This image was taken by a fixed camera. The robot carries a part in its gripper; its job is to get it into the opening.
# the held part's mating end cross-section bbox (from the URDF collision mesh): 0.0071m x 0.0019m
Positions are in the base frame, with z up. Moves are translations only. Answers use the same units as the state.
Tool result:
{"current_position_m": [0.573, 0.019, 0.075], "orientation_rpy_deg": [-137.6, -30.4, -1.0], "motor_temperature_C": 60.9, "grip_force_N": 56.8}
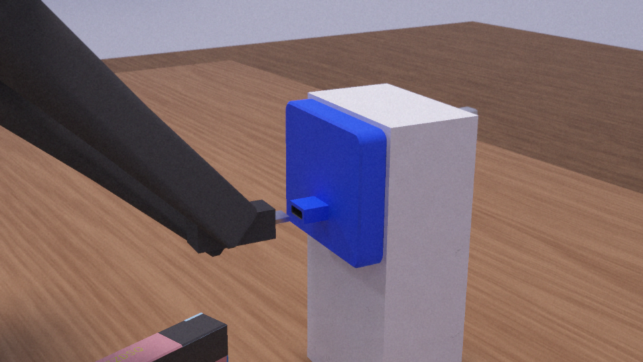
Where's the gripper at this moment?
[0.573, 0.019, 0.075]
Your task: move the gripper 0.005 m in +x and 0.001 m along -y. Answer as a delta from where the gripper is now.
[0.005, -0.001, 0.000]
